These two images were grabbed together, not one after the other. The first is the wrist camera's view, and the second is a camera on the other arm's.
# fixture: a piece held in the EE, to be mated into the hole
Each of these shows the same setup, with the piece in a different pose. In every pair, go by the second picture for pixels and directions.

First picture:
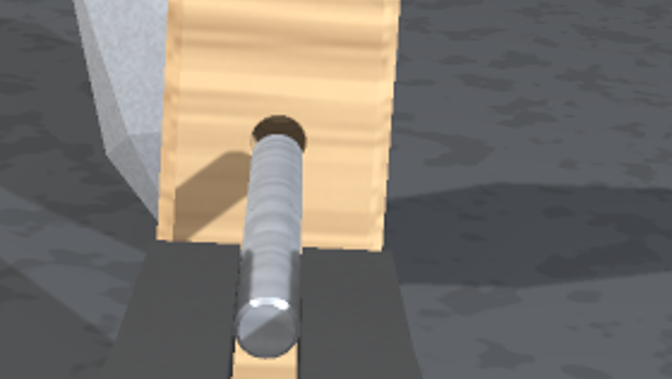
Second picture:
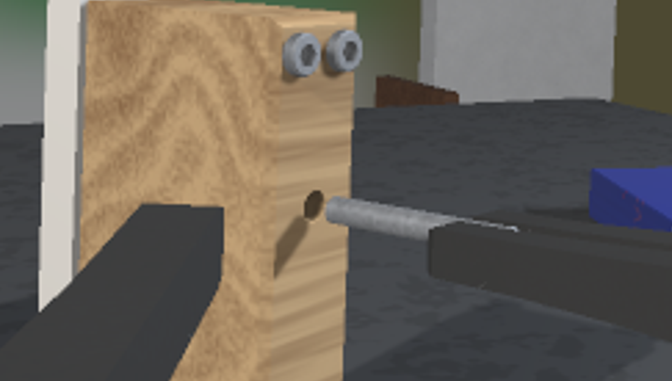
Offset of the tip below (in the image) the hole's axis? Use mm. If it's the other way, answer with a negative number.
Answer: 0
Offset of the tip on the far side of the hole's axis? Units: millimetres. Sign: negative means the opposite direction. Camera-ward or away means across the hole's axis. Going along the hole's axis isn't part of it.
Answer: 0
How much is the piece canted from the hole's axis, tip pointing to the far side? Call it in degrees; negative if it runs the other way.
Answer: 0

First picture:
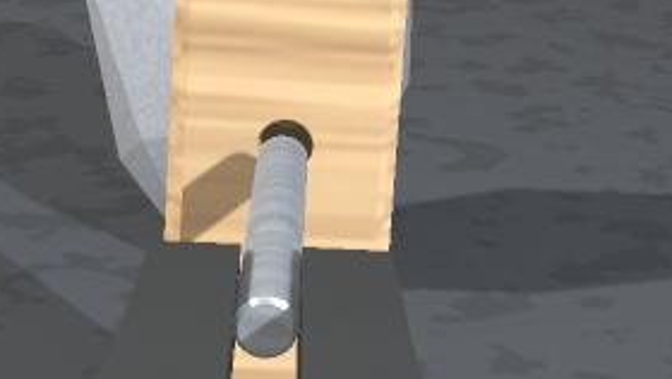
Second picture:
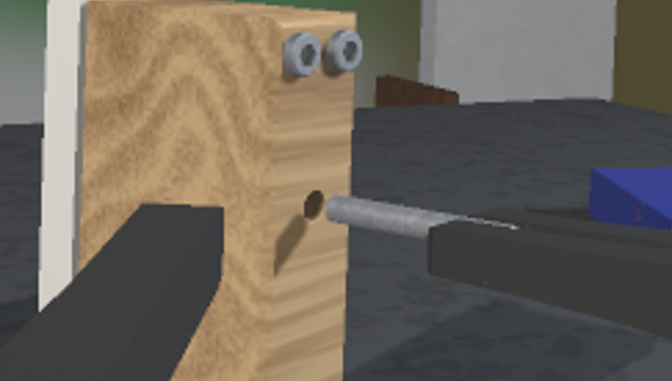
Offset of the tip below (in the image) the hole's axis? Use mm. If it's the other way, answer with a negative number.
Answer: 0
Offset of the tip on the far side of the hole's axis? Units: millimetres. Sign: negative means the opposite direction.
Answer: 0
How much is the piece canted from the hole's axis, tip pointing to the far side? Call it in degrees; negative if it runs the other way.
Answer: 0
